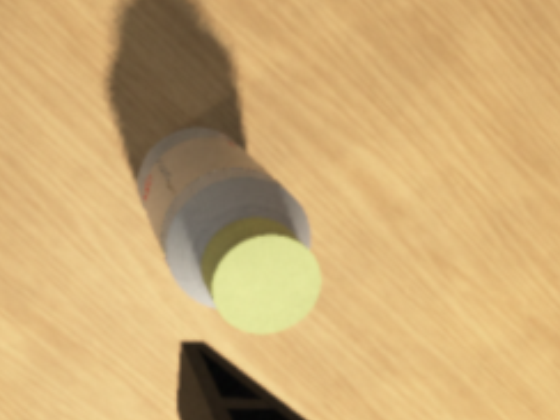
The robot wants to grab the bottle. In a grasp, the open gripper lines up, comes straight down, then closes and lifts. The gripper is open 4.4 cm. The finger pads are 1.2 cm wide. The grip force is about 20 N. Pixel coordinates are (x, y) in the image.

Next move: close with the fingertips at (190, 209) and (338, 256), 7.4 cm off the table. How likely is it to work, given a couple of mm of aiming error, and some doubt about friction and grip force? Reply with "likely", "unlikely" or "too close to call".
likely
